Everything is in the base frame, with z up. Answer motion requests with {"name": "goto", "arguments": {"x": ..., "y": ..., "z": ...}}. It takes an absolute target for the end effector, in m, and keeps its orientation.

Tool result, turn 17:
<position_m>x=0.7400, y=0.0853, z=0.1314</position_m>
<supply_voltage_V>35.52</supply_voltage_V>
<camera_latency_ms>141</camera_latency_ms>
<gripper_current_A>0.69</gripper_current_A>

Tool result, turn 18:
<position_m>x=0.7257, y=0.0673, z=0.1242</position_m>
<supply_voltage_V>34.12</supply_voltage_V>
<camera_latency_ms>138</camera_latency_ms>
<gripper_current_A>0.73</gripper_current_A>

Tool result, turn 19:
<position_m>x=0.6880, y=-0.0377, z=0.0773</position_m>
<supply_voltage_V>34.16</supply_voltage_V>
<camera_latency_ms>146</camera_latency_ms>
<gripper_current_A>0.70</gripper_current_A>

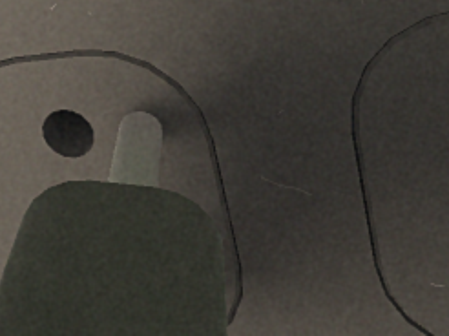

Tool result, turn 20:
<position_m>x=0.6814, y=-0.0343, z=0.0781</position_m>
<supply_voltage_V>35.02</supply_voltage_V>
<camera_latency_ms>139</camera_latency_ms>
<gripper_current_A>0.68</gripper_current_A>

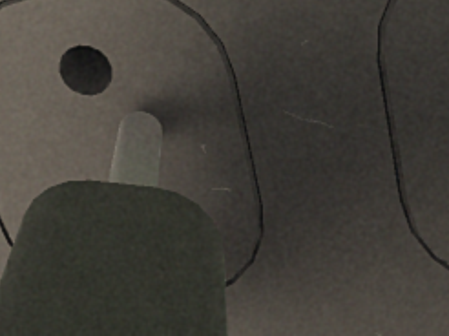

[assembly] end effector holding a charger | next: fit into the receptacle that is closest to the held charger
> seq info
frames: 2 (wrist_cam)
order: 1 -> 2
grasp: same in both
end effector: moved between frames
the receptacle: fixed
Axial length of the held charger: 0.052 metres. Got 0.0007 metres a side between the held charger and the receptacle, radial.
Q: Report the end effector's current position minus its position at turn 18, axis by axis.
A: x=-0.0443, y=-0.1016, z=-0.0461
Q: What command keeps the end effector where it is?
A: {"name": "goto", "arguments": {"x": 0.6814, "y": -0.0343, "z": 0.0781}}
